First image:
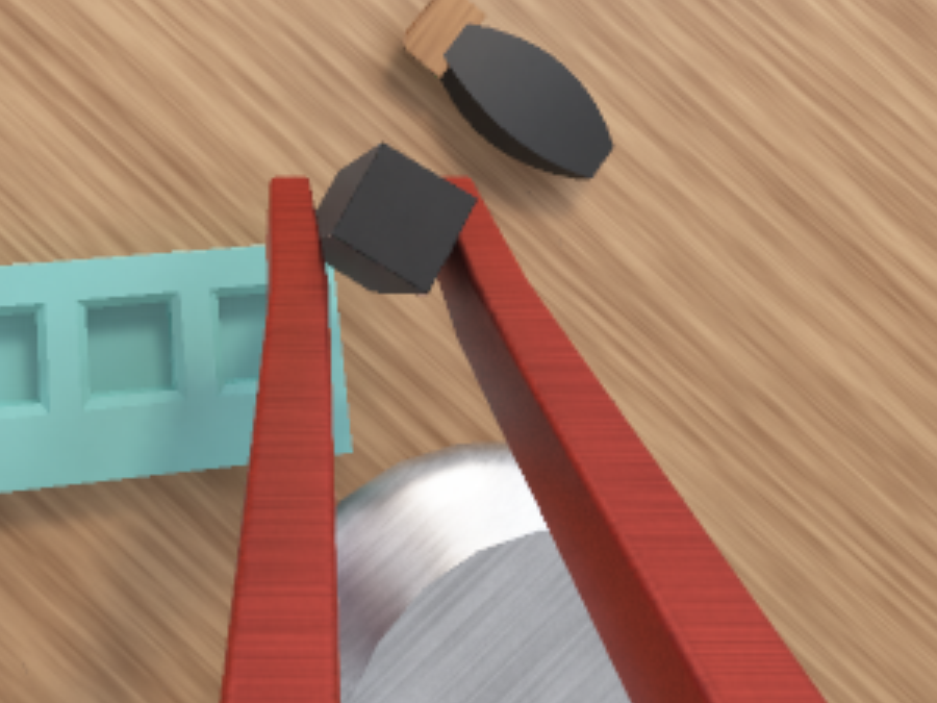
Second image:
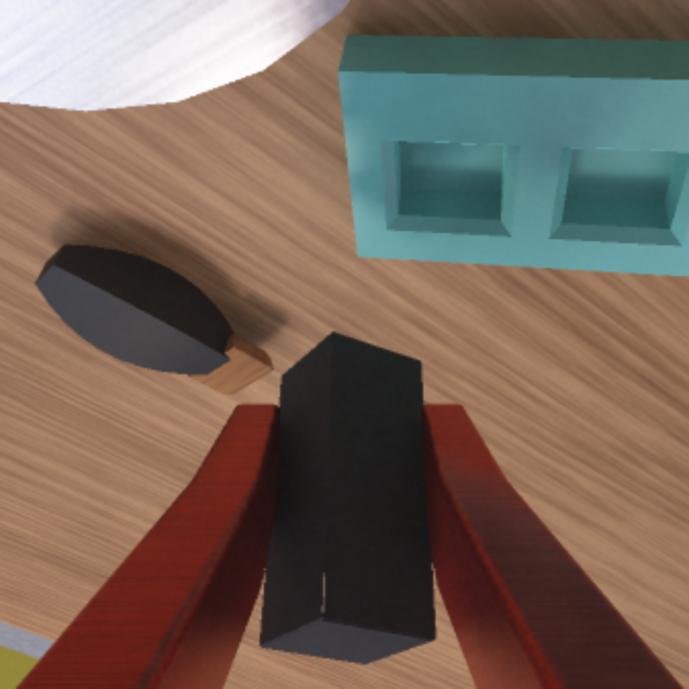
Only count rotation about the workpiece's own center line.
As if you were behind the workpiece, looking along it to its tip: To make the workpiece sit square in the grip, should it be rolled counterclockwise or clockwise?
Counterclockwise

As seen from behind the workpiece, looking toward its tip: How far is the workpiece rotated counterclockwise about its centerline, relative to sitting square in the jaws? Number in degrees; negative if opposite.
-32

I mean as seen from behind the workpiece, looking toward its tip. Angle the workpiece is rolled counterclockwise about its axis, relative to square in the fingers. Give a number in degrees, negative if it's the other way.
-32

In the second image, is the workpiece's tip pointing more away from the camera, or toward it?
Away
